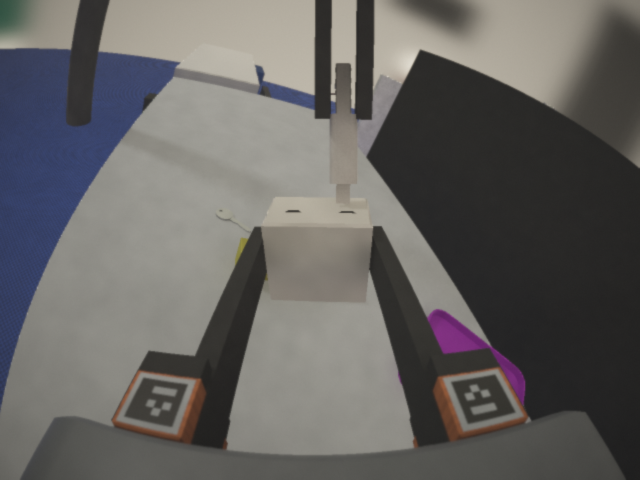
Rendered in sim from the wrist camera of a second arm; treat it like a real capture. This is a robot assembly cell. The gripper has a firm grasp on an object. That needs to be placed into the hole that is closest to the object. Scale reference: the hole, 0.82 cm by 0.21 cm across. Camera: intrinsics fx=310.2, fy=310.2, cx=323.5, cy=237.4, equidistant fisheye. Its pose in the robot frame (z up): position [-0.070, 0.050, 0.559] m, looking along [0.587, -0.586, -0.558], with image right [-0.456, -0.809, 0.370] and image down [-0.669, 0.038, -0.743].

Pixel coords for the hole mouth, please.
(347, 211)
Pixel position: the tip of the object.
(343, 203)
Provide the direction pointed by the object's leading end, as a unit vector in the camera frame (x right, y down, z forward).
[0.00, 0.97, 0.23]
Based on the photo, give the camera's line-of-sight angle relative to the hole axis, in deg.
63
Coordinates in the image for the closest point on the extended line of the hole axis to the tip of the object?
(347, 209)
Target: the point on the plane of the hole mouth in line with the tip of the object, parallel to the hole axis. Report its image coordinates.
(343, 206)
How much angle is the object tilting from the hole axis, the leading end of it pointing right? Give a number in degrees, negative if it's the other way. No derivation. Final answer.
1
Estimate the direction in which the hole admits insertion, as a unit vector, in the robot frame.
[-0.27, -0.28, -0.92]
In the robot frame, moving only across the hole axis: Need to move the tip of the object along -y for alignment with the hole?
no
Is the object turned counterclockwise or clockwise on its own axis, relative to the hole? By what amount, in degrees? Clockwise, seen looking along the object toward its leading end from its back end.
Can't tell exactly from this view: somewhere between 16° clockwise and 18° counterclockwise. A closer look or another angle would help.
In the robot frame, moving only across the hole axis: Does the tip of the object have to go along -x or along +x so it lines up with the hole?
-x
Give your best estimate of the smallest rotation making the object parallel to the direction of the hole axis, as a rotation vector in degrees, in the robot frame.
[-9, -15, 7]
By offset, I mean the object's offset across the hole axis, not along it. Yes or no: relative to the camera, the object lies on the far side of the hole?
Yes
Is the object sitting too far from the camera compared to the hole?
Yes
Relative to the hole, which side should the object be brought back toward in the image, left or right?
Right
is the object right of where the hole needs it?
no
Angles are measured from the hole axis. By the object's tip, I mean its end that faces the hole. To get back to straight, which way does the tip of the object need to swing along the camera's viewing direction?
Away from the camera
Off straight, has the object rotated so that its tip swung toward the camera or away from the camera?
Toward the camera
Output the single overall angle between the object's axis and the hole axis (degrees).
18
